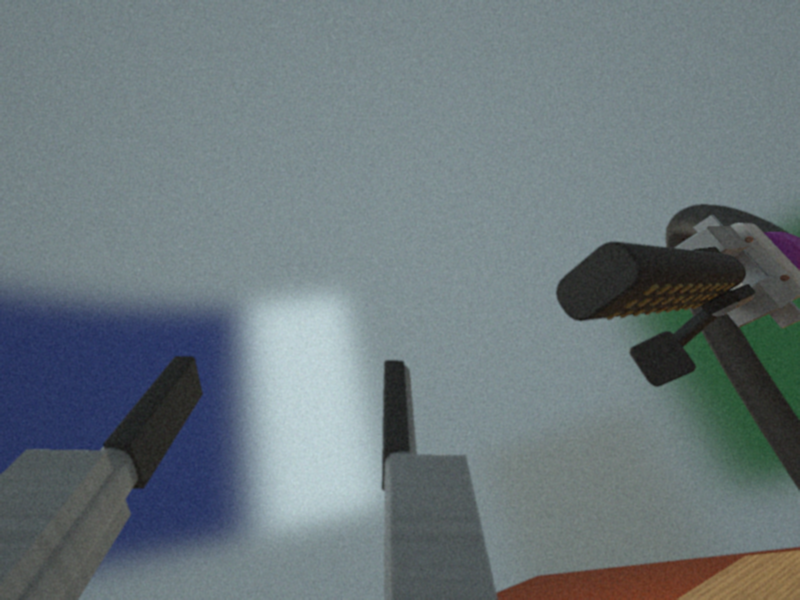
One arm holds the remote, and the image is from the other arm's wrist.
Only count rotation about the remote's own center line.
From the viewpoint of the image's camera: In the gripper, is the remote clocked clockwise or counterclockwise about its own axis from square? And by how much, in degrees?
3 deg counterclockwise
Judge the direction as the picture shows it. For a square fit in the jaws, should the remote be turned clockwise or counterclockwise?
Clockwise
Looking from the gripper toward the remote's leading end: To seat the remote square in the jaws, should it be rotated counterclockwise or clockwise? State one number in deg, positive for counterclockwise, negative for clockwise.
+3
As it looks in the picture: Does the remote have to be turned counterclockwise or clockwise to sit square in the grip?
Clockwise
